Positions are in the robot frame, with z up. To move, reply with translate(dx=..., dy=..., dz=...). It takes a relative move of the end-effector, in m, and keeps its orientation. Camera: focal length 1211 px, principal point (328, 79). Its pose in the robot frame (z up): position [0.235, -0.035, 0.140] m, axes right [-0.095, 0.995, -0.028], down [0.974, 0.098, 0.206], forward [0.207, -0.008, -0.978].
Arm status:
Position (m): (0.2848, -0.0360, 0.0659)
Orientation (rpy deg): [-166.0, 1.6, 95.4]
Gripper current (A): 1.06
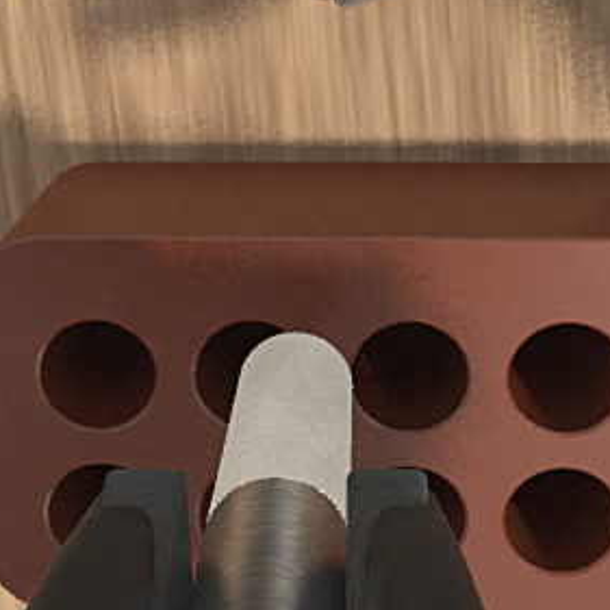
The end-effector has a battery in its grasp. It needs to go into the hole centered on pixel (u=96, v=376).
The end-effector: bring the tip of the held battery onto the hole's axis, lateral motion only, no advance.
translate(dx=0.0065, dy=-0.0206, dz=0.0000)
